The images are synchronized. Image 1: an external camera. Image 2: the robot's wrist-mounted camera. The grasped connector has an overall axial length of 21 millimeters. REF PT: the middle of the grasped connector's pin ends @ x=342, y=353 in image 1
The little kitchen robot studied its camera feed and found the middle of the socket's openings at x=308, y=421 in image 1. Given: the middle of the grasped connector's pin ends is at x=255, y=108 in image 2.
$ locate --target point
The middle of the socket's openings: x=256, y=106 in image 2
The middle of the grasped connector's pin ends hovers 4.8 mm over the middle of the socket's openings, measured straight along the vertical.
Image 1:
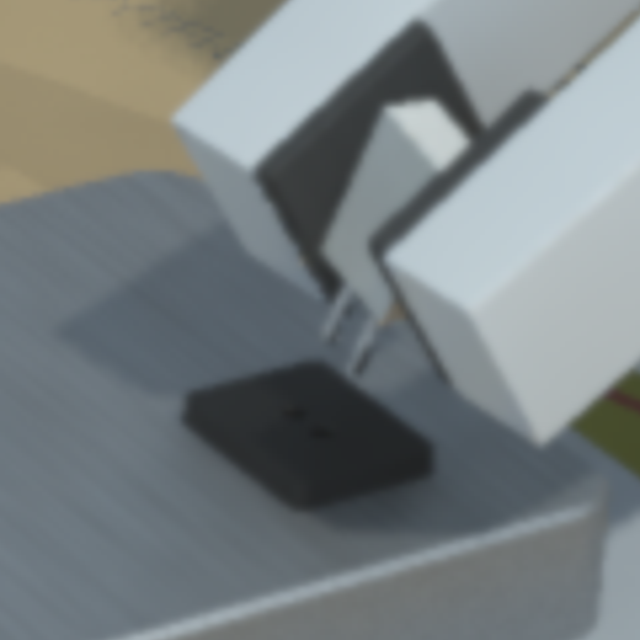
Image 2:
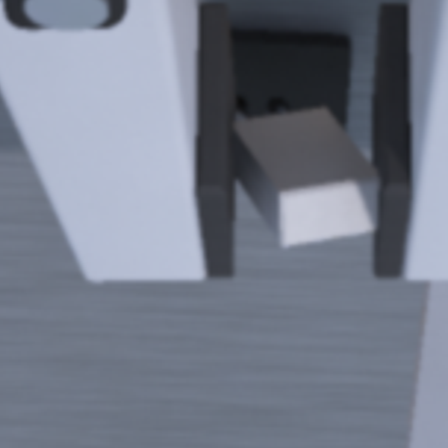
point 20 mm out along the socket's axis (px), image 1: x=322, y=175
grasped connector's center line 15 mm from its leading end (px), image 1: x=414, y=197
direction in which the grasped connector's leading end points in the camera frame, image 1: [-0.37, 0.70, 0.61]
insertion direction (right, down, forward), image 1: [-0.08, 0.84, 0.54]
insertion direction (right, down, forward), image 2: [0.00, -0.67, 0.74]
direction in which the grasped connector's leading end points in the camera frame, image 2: [-0.30, -0.53, 0.80]
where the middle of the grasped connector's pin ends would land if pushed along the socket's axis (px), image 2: x=256, y=78
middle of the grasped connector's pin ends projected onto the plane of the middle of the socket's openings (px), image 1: x=339, y=411

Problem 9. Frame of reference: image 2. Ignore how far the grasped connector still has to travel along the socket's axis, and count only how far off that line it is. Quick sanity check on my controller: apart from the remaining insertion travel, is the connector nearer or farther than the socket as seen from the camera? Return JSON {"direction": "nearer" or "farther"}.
{"direction": "nearer"}

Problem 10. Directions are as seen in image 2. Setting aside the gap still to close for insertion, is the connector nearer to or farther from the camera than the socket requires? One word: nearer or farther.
nearer

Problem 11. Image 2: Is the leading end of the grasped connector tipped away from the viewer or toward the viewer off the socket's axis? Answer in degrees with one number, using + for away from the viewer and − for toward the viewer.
9

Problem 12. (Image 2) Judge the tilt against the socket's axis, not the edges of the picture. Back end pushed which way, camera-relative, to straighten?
Away from the camera.

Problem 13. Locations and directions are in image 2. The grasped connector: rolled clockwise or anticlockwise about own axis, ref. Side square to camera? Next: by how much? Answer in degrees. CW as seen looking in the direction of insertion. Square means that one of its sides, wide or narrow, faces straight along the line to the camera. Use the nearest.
31 deg clockwise

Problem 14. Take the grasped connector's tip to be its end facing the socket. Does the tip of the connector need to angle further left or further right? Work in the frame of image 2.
Further right

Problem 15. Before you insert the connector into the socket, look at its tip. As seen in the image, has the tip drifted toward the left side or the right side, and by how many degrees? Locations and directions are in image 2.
The left side, 17 degrees

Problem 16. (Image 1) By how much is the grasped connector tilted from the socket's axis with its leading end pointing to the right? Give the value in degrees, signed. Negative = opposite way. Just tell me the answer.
-17

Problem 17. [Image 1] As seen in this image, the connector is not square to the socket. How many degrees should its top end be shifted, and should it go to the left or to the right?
17 degrees, to the left
